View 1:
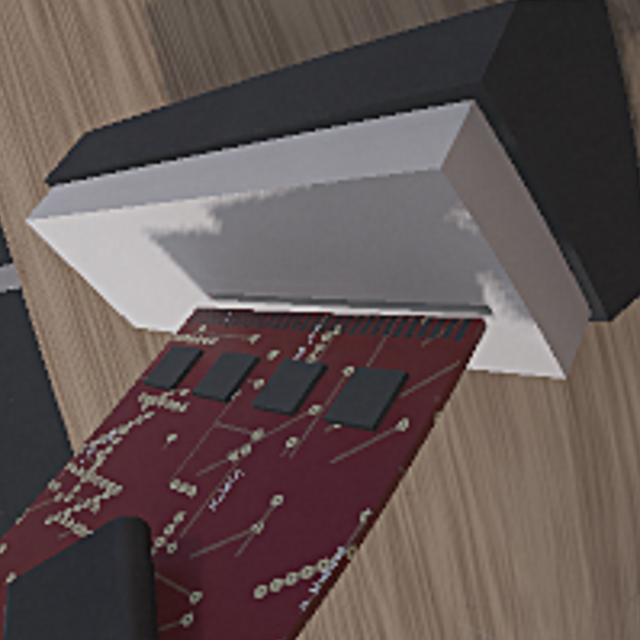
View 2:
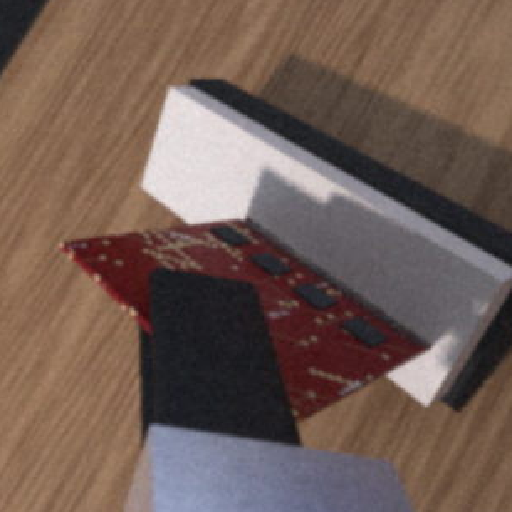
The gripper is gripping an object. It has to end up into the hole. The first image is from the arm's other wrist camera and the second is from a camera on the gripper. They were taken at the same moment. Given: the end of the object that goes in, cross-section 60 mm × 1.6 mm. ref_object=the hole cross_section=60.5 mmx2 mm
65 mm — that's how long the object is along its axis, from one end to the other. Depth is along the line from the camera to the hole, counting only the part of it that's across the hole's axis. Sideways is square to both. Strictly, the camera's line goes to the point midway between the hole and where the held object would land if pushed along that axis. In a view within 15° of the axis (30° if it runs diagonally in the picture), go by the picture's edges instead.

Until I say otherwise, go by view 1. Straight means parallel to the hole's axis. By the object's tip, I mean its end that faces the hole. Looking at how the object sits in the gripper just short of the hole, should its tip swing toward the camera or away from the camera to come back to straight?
Its tip should swing 4° toward the camera.
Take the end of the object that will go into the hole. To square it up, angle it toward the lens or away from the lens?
Toward the lens
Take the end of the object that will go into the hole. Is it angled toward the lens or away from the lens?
Away from the lens
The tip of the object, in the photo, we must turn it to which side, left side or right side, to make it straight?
left
